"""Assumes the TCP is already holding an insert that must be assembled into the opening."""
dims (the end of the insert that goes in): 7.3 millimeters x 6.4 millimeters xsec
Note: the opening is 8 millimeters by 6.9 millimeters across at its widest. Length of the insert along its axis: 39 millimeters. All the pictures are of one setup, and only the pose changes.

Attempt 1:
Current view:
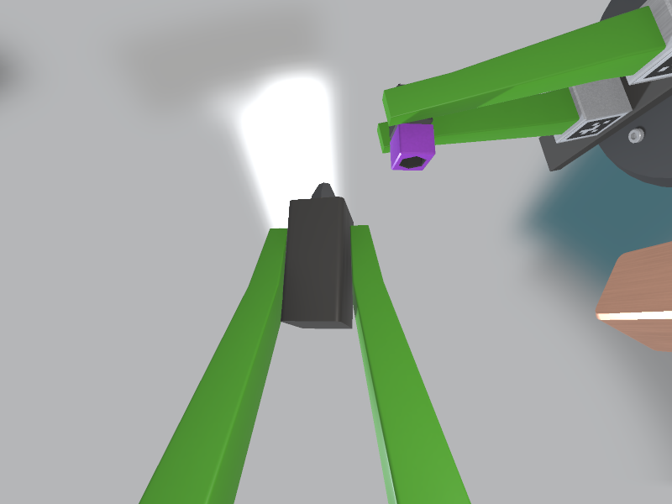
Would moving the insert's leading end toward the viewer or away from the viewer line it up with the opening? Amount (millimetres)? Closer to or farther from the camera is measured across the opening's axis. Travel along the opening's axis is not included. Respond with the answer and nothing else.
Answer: 10.9 mm away
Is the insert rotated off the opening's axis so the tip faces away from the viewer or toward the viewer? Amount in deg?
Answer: 6.4° away
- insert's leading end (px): [324, 185]
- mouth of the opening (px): [412, 162]
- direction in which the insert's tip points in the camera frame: [0.03, -0.95, 0.30]

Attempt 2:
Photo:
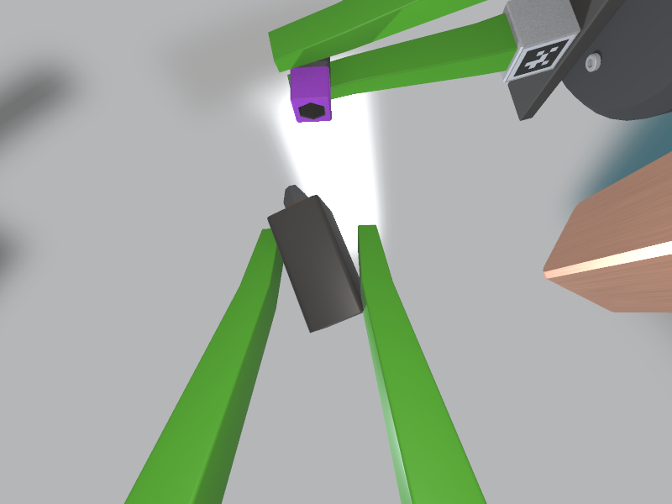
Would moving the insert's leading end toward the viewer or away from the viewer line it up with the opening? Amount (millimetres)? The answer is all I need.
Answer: 1.0 mm toward
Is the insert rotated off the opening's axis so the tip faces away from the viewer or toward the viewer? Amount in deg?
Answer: 5.4° away
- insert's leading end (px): [291, 188]
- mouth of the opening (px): [312, 111]
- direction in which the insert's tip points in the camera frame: [-0.37, -0.90, 0.21]

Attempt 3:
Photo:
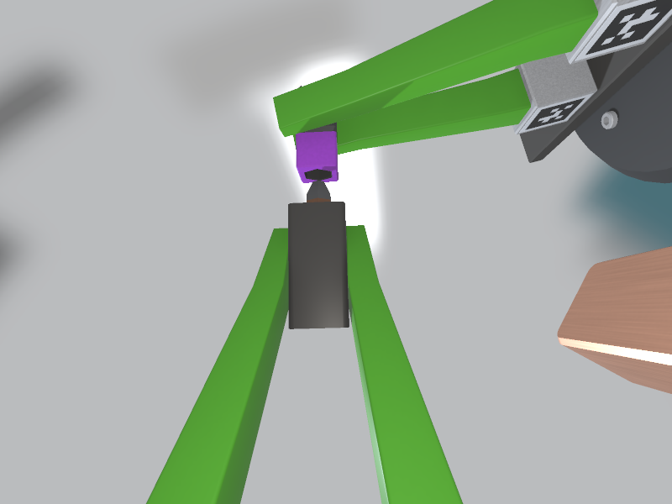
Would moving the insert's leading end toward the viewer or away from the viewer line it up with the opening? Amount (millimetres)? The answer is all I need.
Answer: 0.0 mm
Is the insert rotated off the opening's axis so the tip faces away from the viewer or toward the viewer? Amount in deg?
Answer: 0.0°
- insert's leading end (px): [318, 182]
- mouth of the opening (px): [318, 175]
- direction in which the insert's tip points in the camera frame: [-0.03, -0.99, 0.16]

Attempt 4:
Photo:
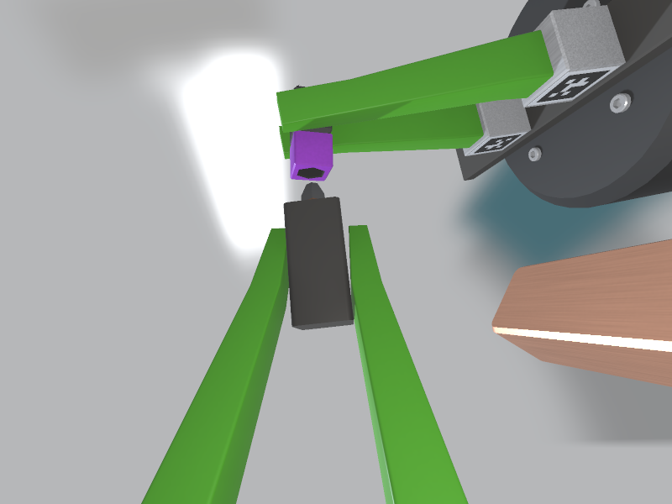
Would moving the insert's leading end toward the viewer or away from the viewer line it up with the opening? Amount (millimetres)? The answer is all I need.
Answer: 1.8 mm away
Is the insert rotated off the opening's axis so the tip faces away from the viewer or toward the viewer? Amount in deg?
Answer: 7.0° away
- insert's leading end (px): [312, 185]
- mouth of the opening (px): [310, 173]
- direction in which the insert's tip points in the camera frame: [-0.10, -0.96, 0.27]

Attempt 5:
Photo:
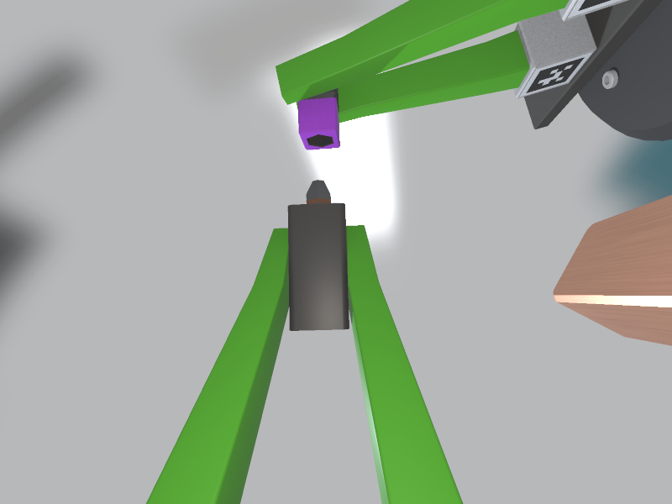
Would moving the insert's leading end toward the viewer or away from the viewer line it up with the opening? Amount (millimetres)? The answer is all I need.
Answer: 4.4 mm away
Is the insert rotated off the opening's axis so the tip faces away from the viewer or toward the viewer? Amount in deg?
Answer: 0.2° toward
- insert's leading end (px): [318, 181]
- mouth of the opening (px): [320, 141]
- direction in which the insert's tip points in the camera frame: [-0.03, -0.99, 0.12]
